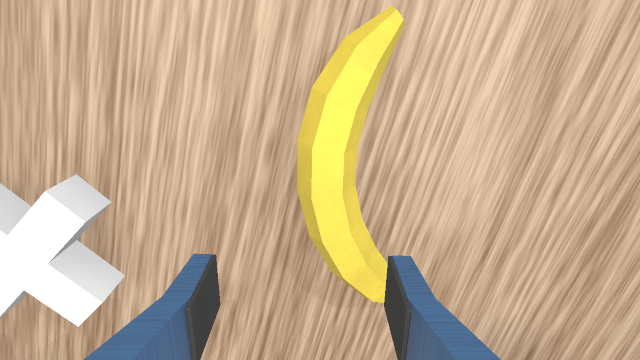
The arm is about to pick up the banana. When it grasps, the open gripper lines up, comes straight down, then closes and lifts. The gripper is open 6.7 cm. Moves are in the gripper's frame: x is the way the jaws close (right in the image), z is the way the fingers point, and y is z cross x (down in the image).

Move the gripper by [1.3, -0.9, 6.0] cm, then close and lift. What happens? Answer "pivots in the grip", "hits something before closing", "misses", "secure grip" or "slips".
misses

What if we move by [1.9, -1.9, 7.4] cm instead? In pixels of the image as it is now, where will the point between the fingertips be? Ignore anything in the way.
[340, 175]

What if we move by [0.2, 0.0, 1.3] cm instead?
[307, 263]
